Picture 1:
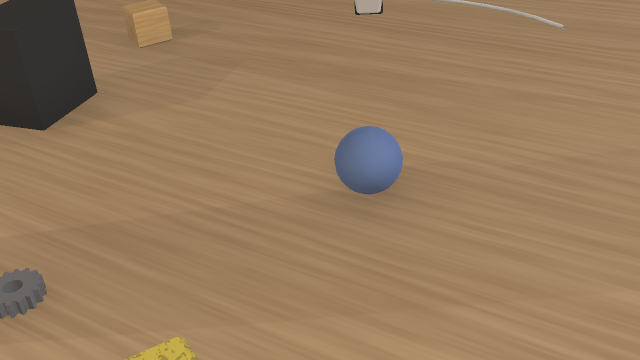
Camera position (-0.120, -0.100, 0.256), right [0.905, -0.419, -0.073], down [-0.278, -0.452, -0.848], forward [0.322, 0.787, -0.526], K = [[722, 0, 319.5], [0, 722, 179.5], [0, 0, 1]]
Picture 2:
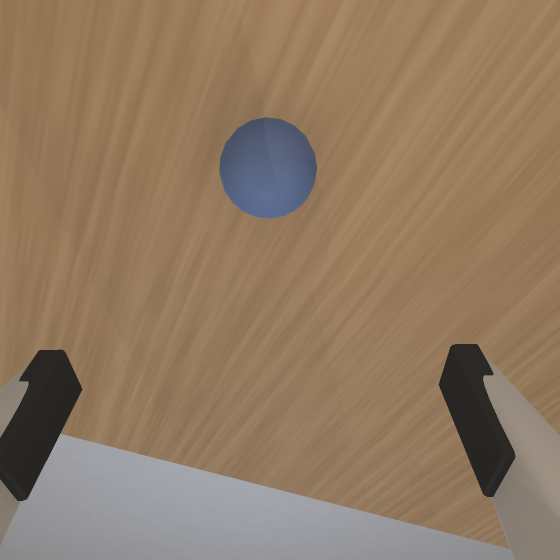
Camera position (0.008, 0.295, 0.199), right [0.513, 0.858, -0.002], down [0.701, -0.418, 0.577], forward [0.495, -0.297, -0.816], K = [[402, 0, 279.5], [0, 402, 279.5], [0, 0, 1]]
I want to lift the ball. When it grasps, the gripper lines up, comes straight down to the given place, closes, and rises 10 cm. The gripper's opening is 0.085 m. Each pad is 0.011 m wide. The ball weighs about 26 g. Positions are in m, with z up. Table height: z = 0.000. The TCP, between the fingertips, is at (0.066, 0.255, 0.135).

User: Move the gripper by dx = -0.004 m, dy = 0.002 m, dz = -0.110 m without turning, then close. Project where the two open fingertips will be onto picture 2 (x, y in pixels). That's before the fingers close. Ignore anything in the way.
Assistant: (173, 176) and (363, 173)

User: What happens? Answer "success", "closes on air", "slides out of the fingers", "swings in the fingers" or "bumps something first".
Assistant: success
